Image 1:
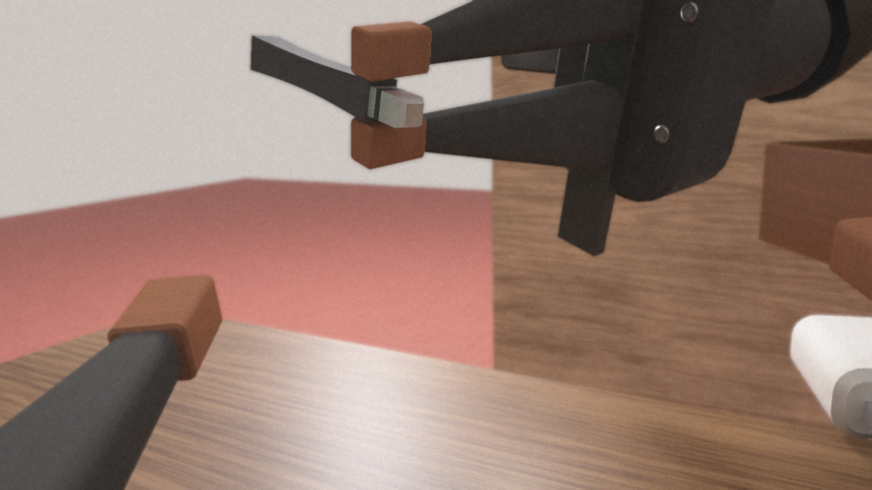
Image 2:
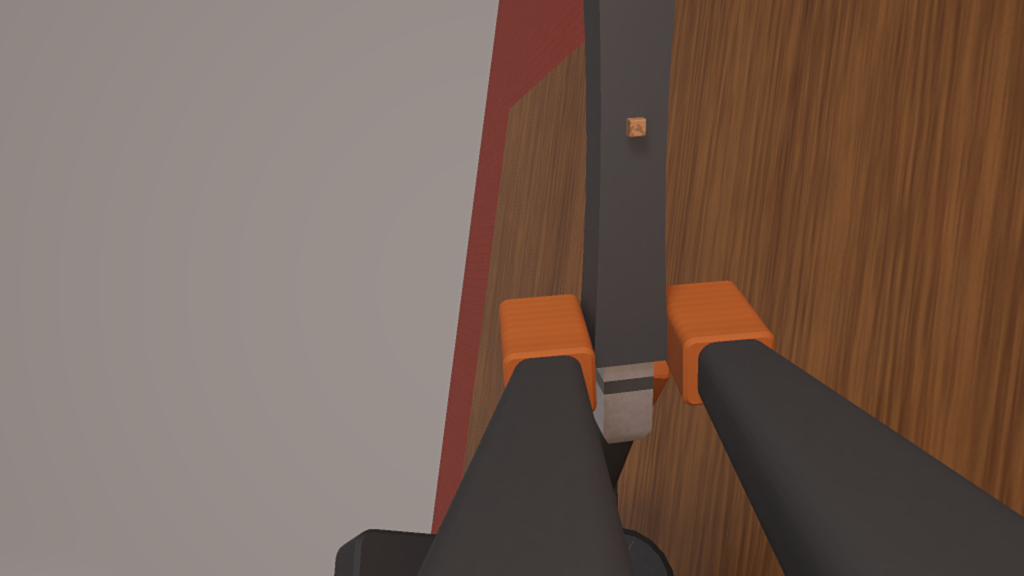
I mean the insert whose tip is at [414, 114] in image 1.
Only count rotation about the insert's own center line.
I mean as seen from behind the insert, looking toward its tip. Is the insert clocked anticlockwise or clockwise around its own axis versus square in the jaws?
anticlockwise
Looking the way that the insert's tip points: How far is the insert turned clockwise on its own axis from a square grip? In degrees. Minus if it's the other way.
-7
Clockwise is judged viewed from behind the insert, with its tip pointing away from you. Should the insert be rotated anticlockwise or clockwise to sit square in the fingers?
clockwise
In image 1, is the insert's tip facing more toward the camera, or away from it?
toward
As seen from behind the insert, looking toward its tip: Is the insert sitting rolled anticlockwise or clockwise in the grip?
anticlockwise
